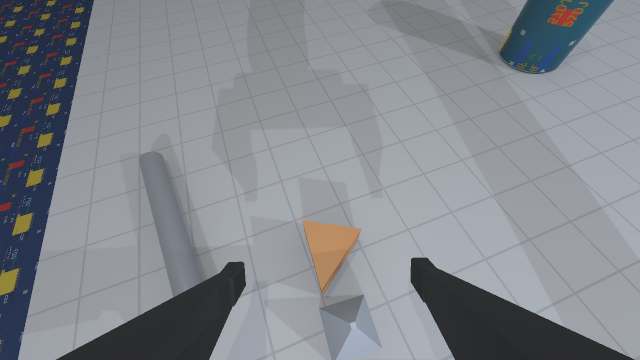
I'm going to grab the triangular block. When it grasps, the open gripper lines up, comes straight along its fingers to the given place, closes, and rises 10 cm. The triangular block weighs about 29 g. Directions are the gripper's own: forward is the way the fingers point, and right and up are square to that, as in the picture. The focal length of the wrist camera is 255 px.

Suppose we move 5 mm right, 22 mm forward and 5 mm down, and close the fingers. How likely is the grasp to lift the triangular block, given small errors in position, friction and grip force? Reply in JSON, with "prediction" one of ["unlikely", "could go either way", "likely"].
{"prediction": "could go either way"}

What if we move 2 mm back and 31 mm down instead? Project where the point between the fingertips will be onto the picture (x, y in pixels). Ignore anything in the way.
[328, 319]

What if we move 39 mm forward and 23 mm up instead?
[326, 219]

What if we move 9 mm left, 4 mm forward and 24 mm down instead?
[314, 303]

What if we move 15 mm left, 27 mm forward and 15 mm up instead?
[306, 235]

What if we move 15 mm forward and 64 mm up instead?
[323, 170]

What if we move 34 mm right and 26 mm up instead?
[381, 232]
